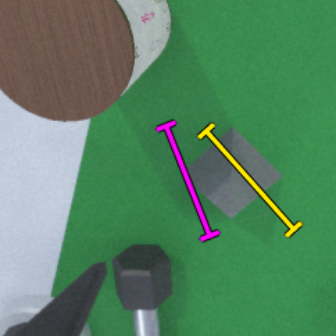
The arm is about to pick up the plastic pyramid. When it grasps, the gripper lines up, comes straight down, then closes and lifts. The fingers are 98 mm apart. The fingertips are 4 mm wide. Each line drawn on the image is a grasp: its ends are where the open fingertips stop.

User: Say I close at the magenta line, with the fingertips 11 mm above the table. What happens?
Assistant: It slips out as the fingers close.
